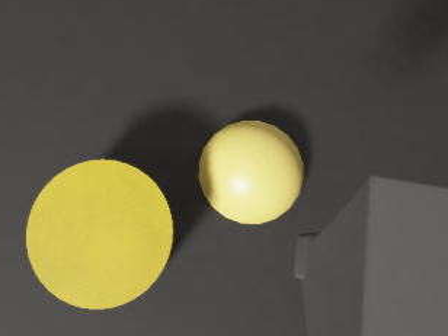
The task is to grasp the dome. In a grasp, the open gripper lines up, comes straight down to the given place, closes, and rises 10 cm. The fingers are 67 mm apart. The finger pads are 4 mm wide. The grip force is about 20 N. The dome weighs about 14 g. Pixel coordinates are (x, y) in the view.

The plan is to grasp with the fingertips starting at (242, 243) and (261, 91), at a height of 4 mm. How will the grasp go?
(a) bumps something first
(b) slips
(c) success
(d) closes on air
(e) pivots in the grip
c
